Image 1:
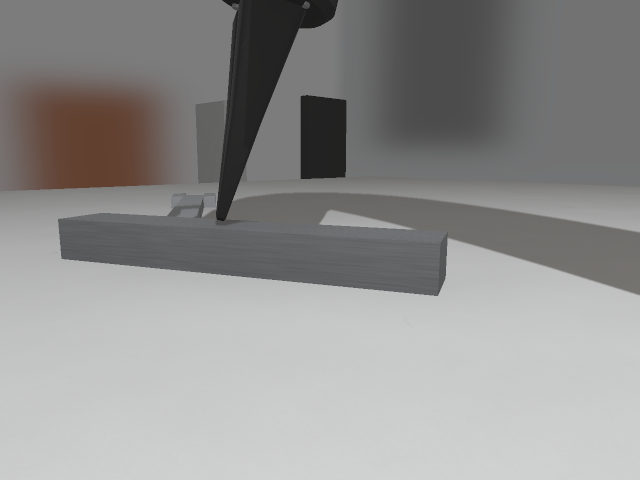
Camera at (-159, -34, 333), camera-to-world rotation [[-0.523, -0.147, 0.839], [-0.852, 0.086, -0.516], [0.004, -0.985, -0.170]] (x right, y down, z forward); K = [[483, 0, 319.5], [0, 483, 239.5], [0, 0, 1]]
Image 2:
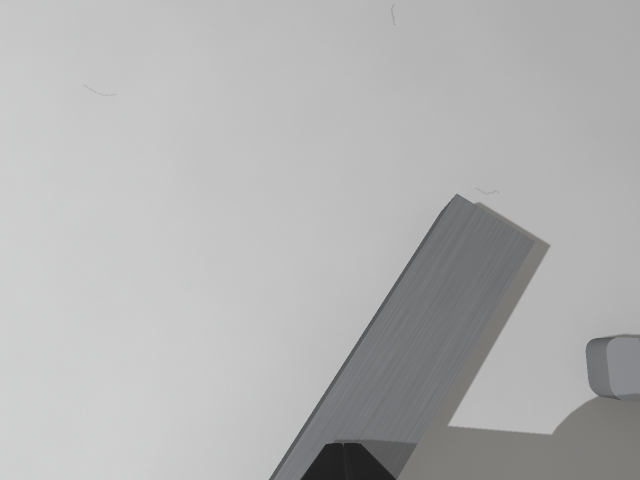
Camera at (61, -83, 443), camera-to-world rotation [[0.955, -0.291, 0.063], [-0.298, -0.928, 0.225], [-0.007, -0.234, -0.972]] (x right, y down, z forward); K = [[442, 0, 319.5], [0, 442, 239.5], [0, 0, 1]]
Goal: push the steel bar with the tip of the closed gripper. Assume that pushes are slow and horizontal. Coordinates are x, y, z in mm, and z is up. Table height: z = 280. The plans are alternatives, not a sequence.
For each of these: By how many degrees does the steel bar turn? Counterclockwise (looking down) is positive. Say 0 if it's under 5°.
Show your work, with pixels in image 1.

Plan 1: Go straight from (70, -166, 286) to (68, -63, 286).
Center of mass: (237, 246)
Path: (305, 241) to (106, 262)
Looking along the push, its line passes 15 mm right of the center of mass.
Pushing on the right turns it counterclockwise.
Answer: 23

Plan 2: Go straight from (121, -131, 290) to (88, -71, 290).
Center of mass: (237, 246)
Path: (213, 228) to (117, 246)
Looking along the push, its line passes 53 mm right of the center of mass.
Pushing on the right turns it counterclockwise.
Answer: 20

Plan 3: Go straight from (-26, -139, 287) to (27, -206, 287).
Center of mass: (237, 246)
Path: (374, 287) to (412, 246)
Looking along the push, its line passes 75 mm right of the center of mass.
Pushing on the right turns it counterclockwise.
Answer: 33

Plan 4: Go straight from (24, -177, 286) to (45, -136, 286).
Center of mass: (237, 246)
Path: (373, 255) to (277, 256)
Looking along the push, its line passes 1 mm left of the center of mass.
The fingertip meets that side 66° from head-on, so it slides along it, and the force ends up left of the center of mass.
That turns it clockwise.
Answer: -9

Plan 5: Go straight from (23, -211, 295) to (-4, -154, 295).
Center of mass: (237, 246)
Path: (425, 230) to (370, 249)
Looking along the push, its line passes 67 mm left of the center of mass.
Pushing on the left turns it clockwise.
Answer: -14
